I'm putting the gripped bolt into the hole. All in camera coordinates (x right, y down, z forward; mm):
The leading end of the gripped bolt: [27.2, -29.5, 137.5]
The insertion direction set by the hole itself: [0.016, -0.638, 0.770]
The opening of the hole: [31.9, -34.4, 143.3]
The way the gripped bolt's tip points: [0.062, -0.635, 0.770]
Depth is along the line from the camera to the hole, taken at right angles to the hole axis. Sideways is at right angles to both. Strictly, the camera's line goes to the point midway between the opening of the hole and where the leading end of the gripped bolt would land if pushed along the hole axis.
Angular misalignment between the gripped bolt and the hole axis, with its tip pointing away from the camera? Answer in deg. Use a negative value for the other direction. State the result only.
+1

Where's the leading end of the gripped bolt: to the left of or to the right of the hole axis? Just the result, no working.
Left

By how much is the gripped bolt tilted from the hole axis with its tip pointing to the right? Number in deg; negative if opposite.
+2
